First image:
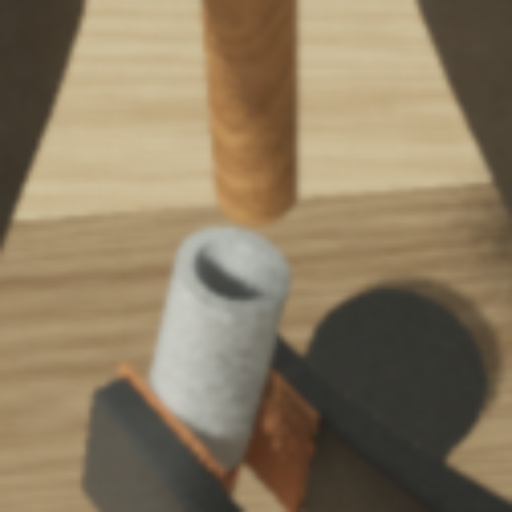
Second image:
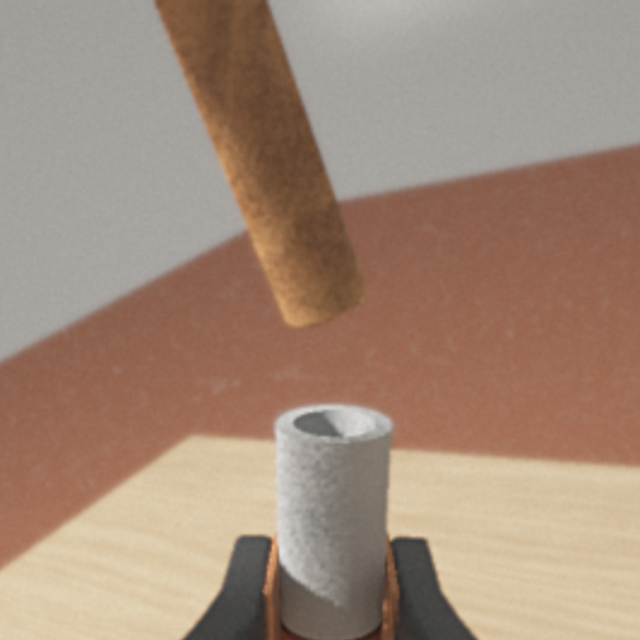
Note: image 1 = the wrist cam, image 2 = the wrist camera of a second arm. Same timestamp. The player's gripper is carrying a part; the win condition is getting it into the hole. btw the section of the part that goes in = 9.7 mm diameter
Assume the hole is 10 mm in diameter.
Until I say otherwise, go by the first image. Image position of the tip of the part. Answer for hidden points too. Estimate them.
x=256, y=189

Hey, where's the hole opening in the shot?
x=233, y=269

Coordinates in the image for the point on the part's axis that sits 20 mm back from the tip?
x=253, y=88

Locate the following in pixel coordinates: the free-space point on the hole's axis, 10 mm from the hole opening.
x=249, y=204

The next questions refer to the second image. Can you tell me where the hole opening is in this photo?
x=334, y=423

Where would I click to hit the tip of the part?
x=327, y=308

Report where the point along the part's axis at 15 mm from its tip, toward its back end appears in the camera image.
x=274, y=168

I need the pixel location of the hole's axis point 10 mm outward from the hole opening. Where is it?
x=335, y=338

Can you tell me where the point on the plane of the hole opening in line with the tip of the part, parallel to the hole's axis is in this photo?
x=326, y=426

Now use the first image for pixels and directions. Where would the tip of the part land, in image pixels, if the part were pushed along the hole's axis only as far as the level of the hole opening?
x=234, y=279

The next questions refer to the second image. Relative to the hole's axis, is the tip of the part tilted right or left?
Right

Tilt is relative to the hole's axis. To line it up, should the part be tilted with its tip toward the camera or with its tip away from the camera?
Tilt it 7° with its tip toward the camera.

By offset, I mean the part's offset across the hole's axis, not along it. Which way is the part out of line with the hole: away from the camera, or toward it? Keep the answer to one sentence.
It is out of line toward the camera.

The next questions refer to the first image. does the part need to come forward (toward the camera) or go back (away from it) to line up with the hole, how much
back, 1 mm

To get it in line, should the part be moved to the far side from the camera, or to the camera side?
To the far side from the camera, 1 mm.

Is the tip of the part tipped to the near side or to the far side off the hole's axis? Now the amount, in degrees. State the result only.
21 deg to the far side
